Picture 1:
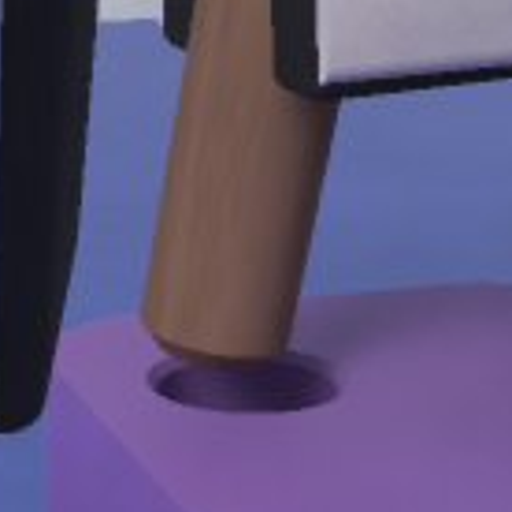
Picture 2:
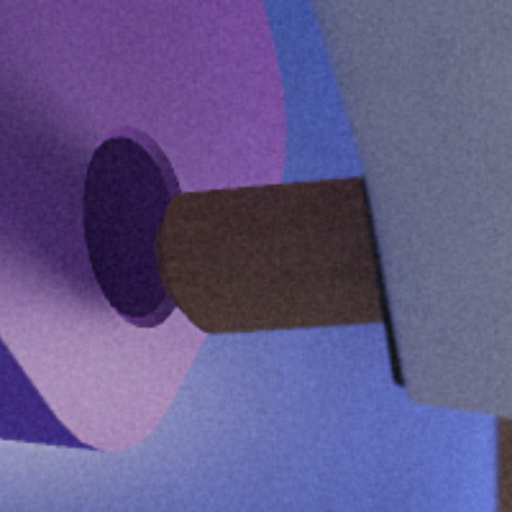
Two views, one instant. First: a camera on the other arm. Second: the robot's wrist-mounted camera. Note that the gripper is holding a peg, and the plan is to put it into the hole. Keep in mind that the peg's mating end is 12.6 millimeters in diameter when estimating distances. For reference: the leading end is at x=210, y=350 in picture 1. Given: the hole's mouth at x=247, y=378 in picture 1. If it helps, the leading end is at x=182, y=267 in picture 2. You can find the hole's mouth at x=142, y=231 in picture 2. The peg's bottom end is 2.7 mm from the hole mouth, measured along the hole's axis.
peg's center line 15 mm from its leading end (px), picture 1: x=244, y=175
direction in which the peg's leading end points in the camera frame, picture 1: [-0.15, 0.89, 0.42]
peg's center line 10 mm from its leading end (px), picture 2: x=282, y=259
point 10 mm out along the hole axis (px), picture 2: x=247, y=242
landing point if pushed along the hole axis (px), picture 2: x=155, y=264
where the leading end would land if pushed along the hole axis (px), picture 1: x=209, y=381

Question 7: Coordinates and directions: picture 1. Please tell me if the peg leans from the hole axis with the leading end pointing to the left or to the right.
left

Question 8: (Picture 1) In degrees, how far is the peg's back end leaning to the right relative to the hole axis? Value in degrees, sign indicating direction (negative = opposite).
9

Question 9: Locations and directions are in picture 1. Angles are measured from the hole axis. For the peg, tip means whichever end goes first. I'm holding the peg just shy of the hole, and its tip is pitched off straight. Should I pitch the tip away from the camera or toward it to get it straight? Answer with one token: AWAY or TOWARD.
TOWARD

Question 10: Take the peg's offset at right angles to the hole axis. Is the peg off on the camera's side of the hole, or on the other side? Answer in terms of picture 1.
the camera's side

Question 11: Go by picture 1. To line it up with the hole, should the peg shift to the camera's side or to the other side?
the other side
